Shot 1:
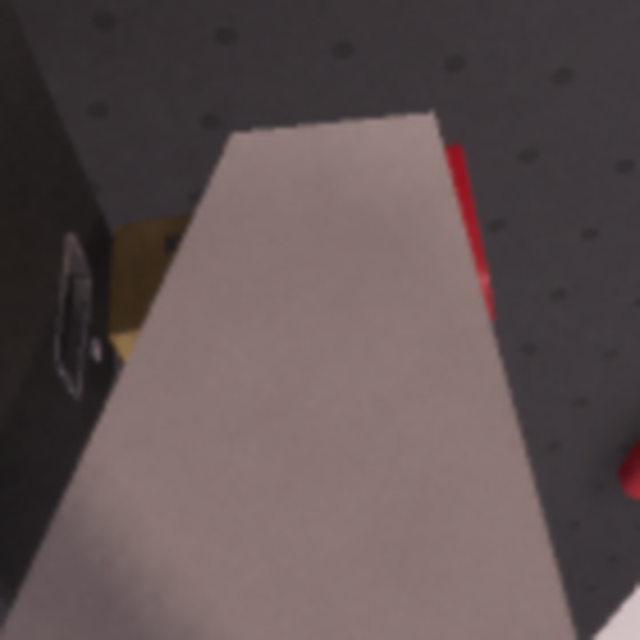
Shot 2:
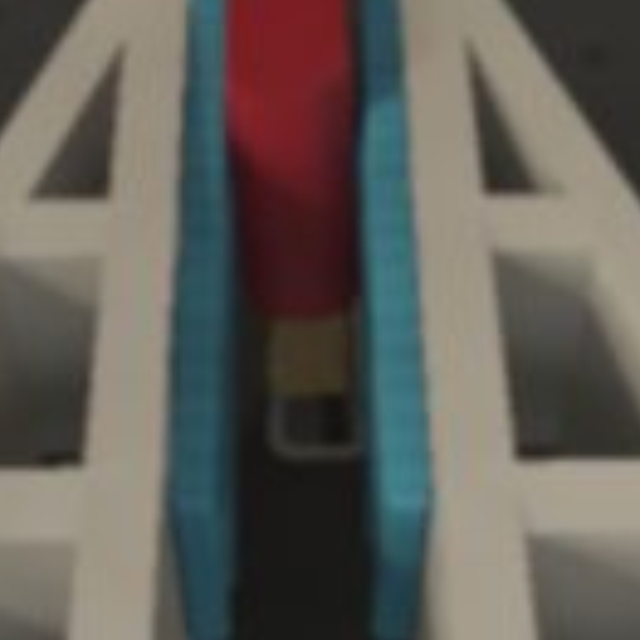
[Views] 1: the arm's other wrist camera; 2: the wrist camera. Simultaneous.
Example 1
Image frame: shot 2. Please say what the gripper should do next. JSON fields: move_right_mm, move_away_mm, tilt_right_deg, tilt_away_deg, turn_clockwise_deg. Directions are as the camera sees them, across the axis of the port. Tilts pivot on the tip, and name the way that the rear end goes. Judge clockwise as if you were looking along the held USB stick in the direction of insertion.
{"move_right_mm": 0.7, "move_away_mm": -0.9, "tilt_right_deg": 2, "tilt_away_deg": -1, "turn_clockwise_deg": 1}

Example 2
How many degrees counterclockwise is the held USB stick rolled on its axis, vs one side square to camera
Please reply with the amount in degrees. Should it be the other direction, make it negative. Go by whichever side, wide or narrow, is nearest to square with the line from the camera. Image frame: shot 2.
-3
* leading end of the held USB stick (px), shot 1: [118, 294]
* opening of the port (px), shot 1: [73, 314]
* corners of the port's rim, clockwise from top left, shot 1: [70, 239], [88, 275], [76, 391], [57, 357]
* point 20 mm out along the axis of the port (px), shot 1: [303, 282]
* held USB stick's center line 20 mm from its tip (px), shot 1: [346, 252]
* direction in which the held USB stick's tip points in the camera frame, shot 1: [-0.98, 0.18, 0.07]
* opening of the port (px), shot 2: [320, 367]
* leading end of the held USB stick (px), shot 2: [310, 323]
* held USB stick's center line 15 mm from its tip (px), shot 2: [299, 180]
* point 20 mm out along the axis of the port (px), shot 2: [321, 183]
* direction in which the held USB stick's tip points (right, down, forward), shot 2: [0.04, 0.70, 0.71]
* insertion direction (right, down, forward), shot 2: [0.00, 0.69, 0.72]
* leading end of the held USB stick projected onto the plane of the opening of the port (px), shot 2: [310, 357]
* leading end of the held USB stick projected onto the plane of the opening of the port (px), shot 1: [72, 300]
